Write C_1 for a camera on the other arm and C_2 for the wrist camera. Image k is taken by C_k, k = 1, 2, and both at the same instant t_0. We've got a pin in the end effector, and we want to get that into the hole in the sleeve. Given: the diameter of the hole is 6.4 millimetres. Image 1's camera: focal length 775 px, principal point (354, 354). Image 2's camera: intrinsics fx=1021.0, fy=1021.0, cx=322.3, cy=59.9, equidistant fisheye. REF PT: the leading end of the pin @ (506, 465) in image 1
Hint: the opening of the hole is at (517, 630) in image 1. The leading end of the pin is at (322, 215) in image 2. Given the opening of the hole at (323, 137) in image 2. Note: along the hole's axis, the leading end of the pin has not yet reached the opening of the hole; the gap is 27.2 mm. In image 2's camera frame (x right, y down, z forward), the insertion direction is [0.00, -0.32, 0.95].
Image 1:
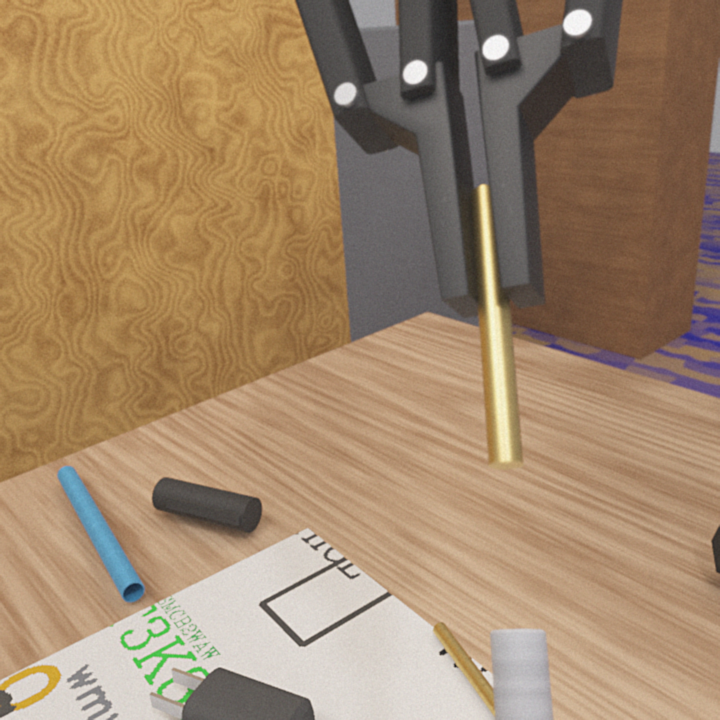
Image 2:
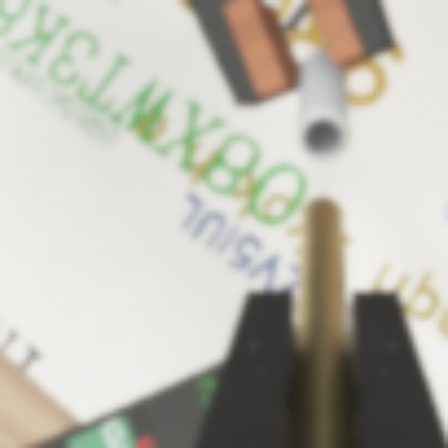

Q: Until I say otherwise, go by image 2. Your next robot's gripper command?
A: It's lined up and straight, so push it straight in.

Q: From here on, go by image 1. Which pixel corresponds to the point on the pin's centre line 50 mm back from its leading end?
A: (487, 218)

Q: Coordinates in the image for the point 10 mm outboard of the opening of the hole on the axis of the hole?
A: (512, 566)

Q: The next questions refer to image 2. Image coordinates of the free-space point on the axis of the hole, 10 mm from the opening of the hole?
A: (323, 163)

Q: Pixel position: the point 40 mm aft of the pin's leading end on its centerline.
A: (322, 392)

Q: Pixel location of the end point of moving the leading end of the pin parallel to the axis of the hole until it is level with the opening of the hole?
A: (322, 138)

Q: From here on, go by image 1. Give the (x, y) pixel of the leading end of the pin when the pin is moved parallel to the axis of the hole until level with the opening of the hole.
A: (518, 630)

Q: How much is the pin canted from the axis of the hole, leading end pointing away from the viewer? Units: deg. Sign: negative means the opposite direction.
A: 0
